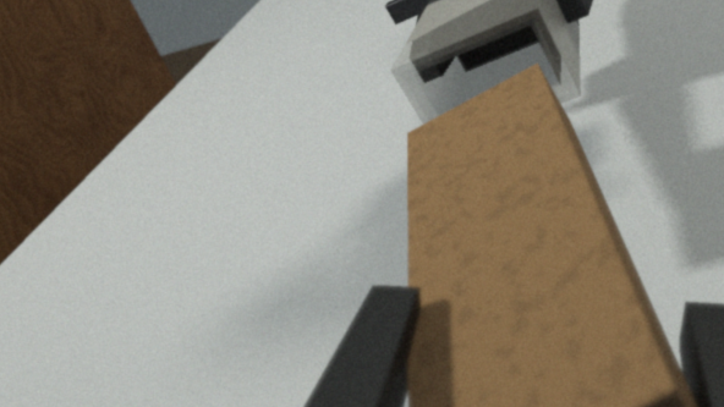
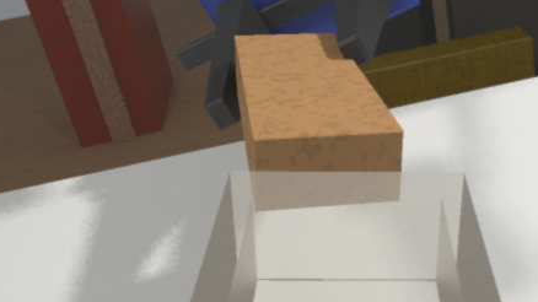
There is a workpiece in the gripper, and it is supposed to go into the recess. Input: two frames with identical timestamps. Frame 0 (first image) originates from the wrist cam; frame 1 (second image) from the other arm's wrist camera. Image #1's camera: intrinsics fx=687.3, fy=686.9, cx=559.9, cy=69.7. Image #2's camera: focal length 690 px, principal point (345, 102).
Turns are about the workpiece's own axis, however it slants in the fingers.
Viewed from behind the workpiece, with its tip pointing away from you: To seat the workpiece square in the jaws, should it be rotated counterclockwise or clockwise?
Clockwise
